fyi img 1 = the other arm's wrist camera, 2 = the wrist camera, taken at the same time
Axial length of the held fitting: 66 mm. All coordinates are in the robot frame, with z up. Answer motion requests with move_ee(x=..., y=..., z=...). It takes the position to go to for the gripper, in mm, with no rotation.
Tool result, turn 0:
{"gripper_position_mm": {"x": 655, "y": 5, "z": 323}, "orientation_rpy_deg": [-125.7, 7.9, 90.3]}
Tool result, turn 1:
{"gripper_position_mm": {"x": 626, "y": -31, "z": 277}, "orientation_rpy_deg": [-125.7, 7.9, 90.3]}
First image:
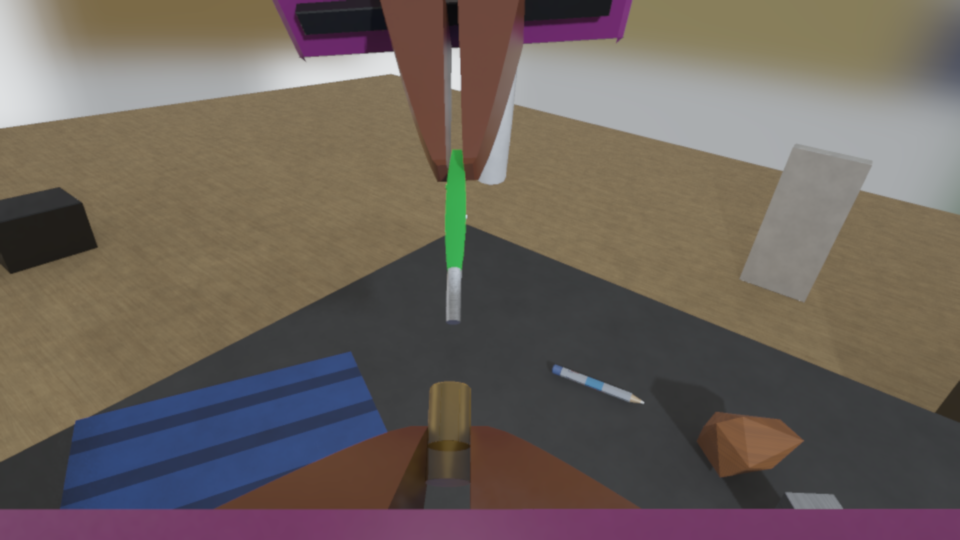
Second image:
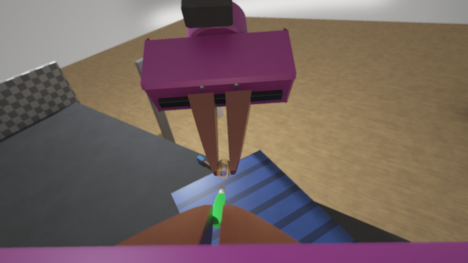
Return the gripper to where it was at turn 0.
move_ee(x=655, y=5, z=323)
